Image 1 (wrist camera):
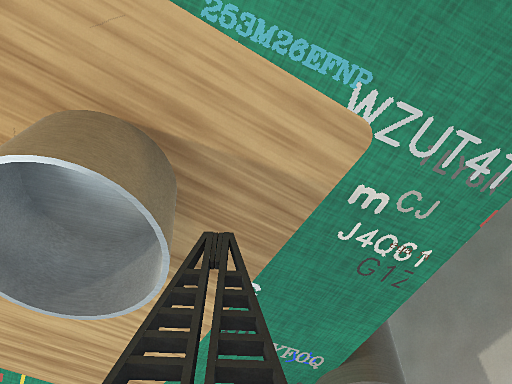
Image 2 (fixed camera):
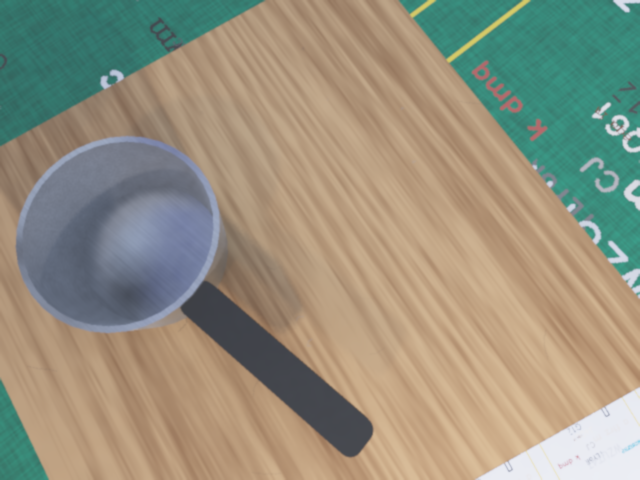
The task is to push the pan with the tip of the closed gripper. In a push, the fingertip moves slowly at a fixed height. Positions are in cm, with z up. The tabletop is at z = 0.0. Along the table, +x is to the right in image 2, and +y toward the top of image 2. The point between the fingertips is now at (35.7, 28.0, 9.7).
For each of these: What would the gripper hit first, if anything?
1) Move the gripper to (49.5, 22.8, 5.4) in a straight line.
The pan
